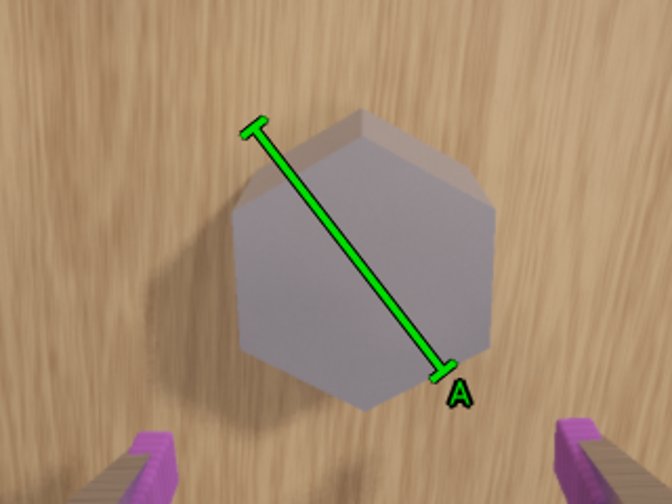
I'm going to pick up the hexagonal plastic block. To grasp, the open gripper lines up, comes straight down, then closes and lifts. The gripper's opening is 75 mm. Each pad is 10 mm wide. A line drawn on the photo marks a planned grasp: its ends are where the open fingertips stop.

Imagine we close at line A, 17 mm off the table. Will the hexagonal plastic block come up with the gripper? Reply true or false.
true
